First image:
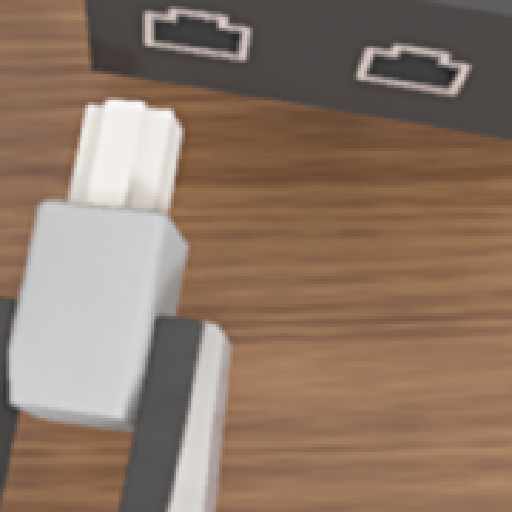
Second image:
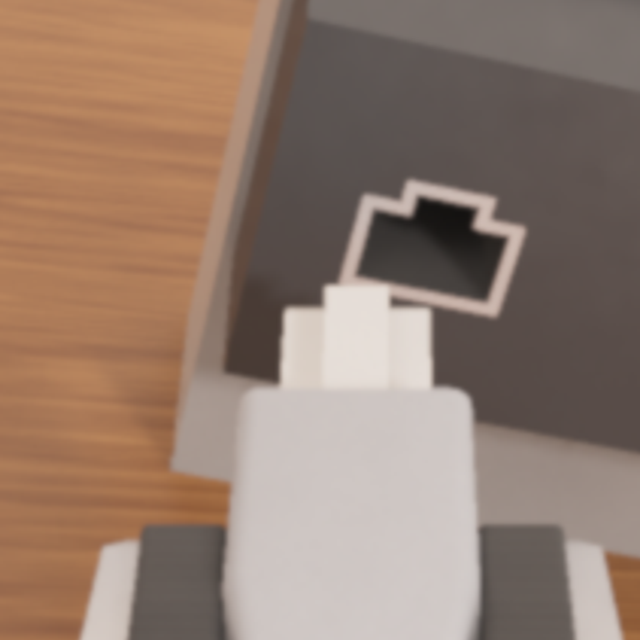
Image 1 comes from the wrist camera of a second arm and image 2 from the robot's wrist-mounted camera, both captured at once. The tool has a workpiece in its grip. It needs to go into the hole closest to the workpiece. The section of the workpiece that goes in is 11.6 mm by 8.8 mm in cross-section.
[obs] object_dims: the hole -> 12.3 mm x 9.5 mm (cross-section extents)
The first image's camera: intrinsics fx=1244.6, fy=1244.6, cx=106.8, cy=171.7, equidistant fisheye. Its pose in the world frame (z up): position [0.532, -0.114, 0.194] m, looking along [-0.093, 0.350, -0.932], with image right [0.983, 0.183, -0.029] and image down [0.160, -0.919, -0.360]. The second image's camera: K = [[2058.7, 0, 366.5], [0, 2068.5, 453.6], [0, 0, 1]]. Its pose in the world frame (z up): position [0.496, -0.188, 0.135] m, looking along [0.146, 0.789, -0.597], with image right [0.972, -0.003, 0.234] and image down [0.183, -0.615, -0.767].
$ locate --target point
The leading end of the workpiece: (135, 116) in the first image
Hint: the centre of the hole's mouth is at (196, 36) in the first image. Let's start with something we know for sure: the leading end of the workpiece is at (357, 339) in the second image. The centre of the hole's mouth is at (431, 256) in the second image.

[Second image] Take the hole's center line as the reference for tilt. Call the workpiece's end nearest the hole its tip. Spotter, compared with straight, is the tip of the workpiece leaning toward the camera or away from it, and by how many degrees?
Toward the camera, 2°

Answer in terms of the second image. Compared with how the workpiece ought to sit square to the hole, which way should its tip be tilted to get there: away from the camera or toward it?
Away from the camera

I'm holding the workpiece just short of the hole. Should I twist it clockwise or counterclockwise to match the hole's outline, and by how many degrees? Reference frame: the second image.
Clockwise, 14 degrees.

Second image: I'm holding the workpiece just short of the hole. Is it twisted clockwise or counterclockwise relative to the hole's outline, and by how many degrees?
Counterclockwise, 14 degrees.
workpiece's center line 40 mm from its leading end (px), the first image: (79, 408)
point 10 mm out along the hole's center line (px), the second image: (434, 321)
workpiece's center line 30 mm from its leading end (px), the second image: (352, 594)
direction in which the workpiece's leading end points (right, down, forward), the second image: [0.01, -0.64, 0.76]
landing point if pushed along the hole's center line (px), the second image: (357, 257)
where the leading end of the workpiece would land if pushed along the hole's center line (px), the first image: (151, 34)
